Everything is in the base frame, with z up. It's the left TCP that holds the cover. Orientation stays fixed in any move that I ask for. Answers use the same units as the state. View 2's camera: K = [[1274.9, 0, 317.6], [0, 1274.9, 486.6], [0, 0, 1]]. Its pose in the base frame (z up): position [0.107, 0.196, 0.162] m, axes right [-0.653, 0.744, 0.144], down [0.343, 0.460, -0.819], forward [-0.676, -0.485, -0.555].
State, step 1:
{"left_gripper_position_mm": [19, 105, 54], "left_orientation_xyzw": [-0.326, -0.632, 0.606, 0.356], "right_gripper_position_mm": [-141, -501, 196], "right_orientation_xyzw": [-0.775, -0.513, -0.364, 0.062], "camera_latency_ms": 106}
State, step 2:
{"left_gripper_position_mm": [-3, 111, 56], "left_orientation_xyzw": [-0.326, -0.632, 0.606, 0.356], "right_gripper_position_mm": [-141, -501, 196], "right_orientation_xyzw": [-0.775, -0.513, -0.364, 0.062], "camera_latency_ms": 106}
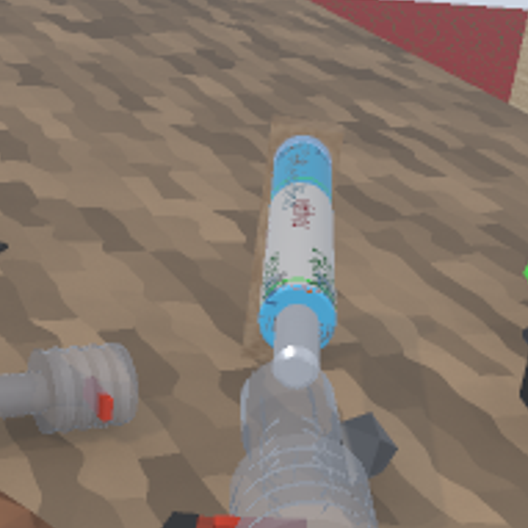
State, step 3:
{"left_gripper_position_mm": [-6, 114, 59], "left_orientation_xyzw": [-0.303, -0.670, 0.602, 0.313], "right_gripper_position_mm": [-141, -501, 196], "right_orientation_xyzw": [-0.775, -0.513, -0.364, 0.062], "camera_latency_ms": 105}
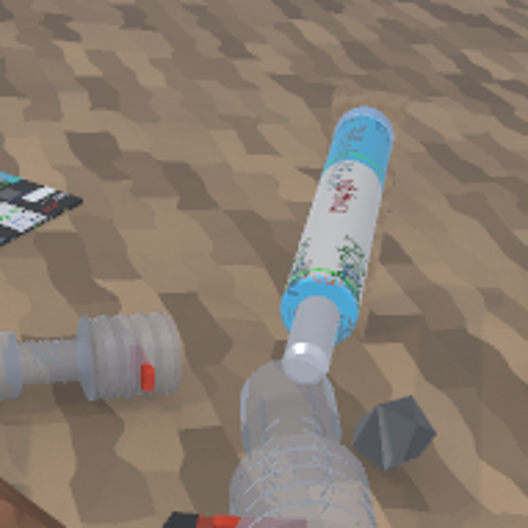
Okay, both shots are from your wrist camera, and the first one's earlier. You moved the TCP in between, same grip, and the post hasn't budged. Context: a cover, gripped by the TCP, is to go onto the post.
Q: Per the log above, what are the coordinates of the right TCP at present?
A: [-141, -501, 196]
